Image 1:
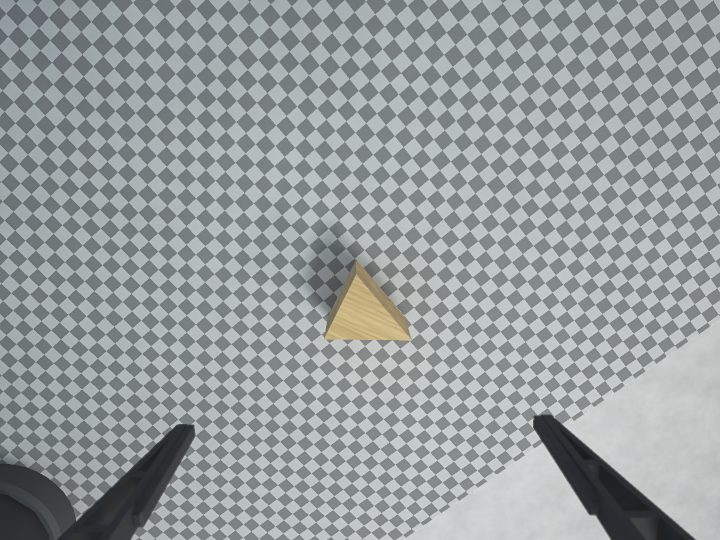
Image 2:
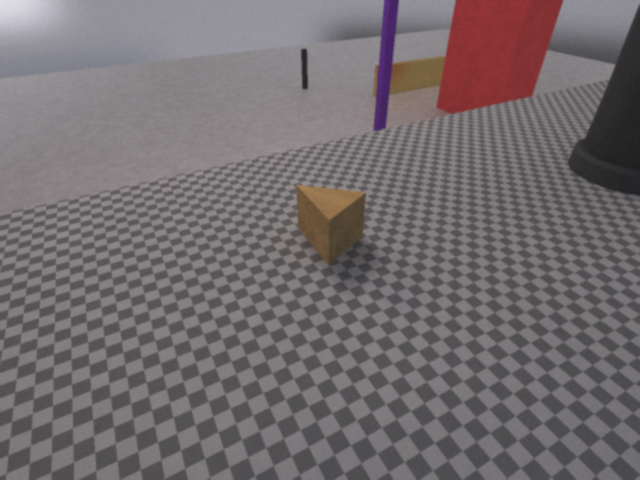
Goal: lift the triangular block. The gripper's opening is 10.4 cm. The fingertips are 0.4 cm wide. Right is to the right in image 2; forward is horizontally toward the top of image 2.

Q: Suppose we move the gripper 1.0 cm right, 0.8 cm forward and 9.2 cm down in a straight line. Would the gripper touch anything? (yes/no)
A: no
